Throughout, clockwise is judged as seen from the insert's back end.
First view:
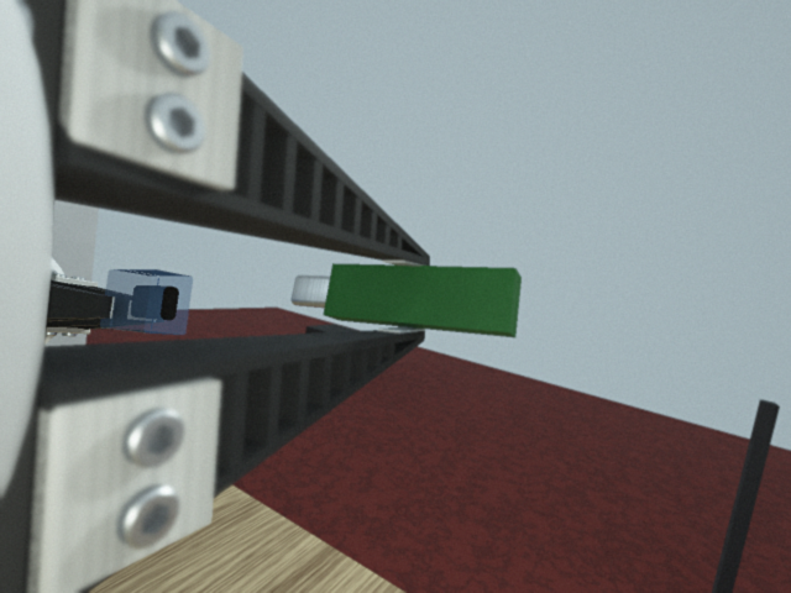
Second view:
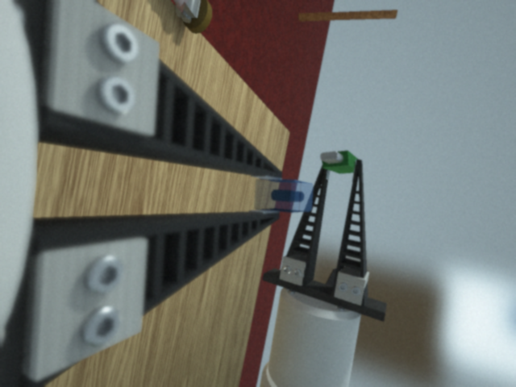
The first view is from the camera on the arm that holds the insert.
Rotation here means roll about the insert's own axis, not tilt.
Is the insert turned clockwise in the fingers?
Yes

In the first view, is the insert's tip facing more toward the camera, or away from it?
Away
